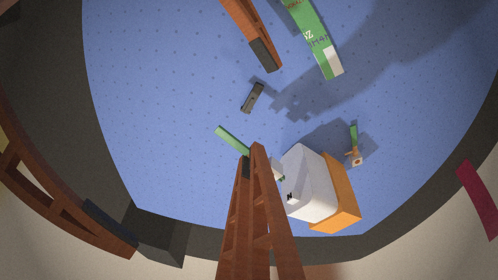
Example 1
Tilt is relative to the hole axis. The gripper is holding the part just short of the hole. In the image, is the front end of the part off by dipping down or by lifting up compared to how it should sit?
down

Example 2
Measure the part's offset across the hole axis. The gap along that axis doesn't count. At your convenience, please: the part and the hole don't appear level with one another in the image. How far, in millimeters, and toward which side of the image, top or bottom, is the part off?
Toward the top, 10 mm

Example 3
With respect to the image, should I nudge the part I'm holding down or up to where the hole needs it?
down

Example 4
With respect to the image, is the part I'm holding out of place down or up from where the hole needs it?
up
